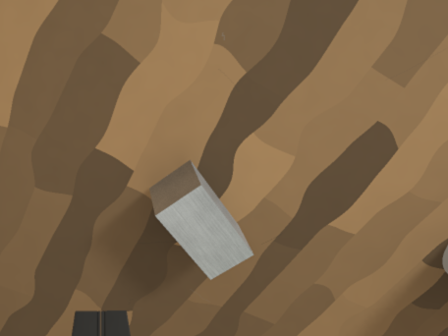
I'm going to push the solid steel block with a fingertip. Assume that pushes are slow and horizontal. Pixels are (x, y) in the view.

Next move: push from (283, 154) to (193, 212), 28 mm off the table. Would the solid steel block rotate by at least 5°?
Yes
